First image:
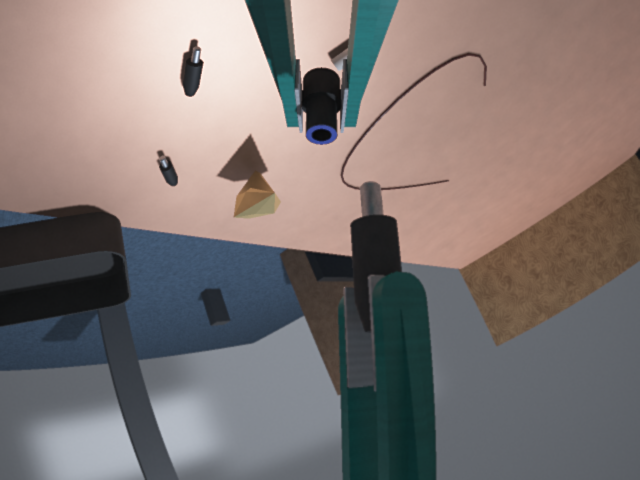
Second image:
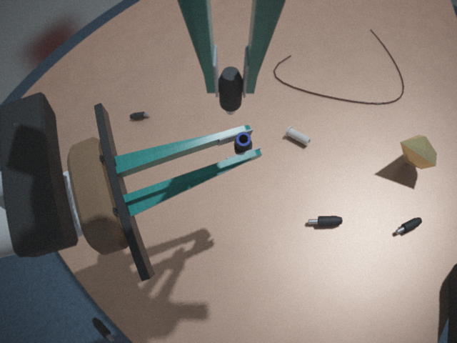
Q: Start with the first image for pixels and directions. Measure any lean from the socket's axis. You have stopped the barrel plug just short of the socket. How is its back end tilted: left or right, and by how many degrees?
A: Right, 2°

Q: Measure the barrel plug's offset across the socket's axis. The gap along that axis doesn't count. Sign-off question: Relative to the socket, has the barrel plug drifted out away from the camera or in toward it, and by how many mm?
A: In toward the camera, 2.2 mm

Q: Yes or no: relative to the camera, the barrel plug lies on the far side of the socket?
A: No

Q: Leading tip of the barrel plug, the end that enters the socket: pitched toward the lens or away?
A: Toward the lens

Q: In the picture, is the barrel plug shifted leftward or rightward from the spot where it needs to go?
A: It's shifted rightward.

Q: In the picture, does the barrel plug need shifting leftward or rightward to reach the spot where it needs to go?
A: It needs shifting leftward.

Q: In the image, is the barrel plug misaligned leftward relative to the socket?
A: No
